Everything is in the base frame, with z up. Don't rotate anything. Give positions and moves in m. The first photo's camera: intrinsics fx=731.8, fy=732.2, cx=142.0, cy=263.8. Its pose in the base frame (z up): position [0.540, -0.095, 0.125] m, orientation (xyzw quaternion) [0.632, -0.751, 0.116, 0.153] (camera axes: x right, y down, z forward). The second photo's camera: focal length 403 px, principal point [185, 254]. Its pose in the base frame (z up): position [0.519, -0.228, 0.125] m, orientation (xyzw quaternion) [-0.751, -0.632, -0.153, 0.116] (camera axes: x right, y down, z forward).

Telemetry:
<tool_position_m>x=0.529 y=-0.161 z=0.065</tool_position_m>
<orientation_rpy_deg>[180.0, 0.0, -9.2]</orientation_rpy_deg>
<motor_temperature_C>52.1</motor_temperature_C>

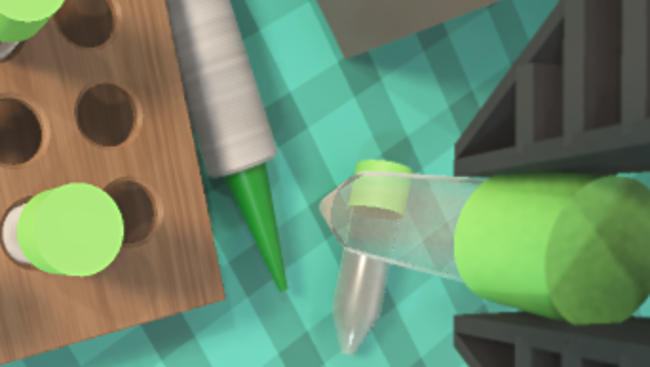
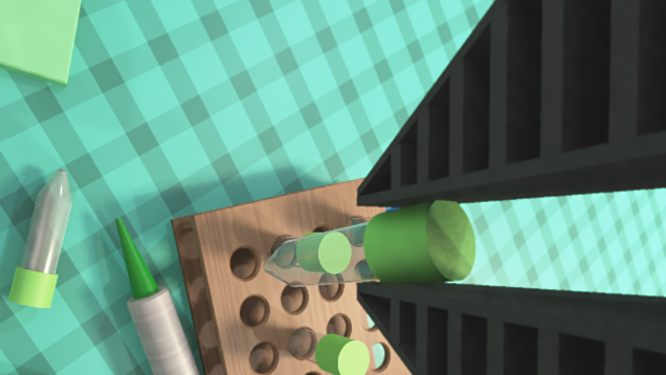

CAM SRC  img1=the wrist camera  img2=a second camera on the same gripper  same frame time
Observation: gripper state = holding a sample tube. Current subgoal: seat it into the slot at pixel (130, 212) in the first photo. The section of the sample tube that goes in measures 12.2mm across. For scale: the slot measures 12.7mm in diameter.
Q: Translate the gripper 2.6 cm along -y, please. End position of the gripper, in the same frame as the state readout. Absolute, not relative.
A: x=0.529 y=-0.187 z=0.065
